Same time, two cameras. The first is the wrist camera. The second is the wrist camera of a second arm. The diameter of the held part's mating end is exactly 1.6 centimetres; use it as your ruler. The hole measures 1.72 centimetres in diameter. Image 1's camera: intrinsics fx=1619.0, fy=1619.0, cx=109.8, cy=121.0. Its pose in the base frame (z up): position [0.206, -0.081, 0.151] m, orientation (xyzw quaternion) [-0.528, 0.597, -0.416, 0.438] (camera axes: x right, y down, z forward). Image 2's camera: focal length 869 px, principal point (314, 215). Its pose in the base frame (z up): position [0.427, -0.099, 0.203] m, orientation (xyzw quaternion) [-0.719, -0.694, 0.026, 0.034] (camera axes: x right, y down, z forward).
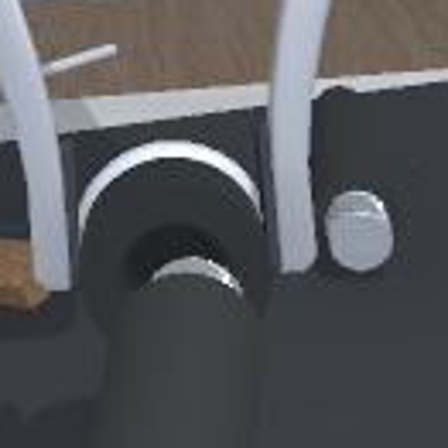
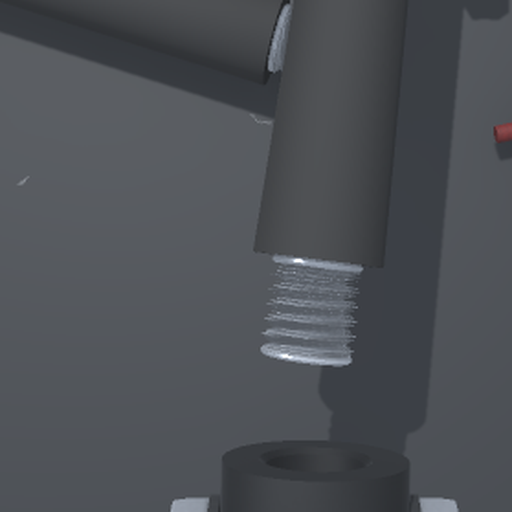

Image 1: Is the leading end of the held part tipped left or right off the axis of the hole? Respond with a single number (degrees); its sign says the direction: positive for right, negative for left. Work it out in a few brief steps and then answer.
Leading end at (193, 304)
30 mm back along its center line: (181, 382)
If it were straight, that would be at (204, 382)
The difference has a component of 22.3 px left
At about 7.33 px/mm, that's 22.3 / 7.33 = 3.0 mm
Its back end leans asin(3.0 / 30) = 6° that way, so its leading end points right
Final answer: 6
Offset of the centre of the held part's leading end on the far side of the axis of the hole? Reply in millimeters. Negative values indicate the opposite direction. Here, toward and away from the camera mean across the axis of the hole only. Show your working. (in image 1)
Image 1: leading end at (193, 304), hole at (176, 278)
Image 2: leading end at (305, 358), hole at (315, 458)
Let g be the gap along the axis, d the offset away from image 1's camera, and s the offset to the right in image 1
s ≈ 2.2 mm
In image 1 it looks 4.2 mm out along the axis: 0.34 g + 0.94 d - 0.01 s = 4.2
In image 2 it looks 16.3 mm out along the axis: 0.98 g + 0.21 d - 0.01 s = 16.3
Solving: g = 17.0 mm, d = -1.7 mm
Final answer: -1.7
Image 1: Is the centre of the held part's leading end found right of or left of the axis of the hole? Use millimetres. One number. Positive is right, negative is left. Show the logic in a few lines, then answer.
Leading end at (193, 304), hole at (176, 278)
Gap along the axis ≈ 17.0 mm
Pushed straight in, it lands at (188, 266)
Its miss has a component of 13.6 px right
Scale that way ≈ 6.07 px/mm
Offset = 13.6 / 6.07 = 2.2 mm
Final answer: 2.2
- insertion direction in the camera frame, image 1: [0.00, -0.25, 0.97]
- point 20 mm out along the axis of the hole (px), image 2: (318, 340)
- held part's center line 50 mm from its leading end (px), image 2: (342, 67)
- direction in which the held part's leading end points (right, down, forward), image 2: [-0.13, 0.99, -0.06]
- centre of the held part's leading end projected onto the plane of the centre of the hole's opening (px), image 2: (303, 460)
